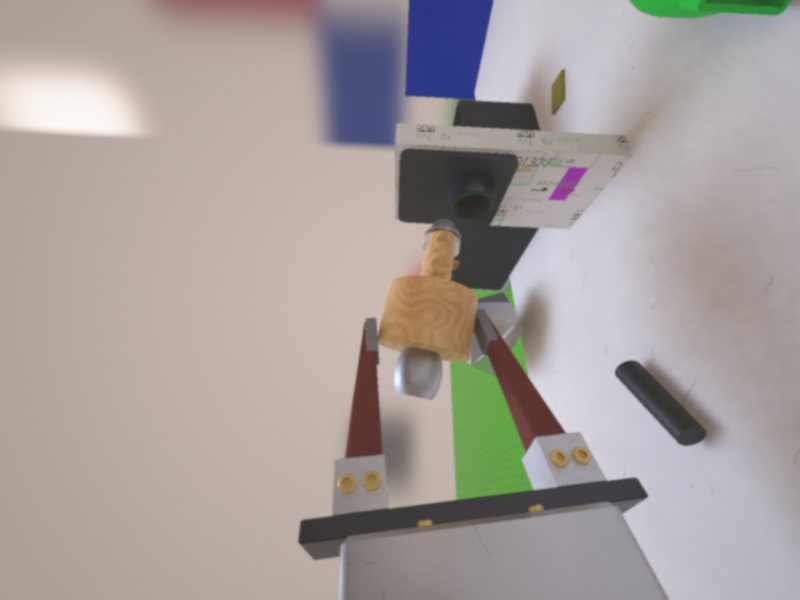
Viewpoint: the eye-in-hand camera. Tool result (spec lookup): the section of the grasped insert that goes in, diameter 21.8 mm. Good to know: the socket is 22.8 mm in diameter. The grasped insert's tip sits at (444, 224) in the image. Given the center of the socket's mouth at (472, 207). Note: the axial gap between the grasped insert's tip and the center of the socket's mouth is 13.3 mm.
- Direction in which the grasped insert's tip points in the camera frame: [0.20, -0.94, 0.29]
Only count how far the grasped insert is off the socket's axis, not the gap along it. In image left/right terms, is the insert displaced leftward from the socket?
Yes
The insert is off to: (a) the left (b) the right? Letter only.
a
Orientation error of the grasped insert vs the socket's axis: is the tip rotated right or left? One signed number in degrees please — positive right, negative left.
10
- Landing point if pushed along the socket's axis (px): (444, 206)
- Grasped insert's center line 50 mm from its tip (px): (431, 301)
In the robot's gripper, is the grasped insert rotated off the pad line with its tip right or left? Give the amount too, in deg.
Right, 17 degrees
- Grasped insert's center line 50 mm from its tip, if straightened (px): (445, 299)
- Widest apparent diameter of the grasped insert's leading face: 19 px
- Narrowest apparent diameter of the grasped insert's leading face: 10 px
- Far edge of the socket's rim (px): (472, 219)
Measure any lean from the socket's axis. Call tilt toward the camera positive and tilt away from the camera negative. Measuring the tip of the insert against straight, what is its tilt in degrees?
+5°
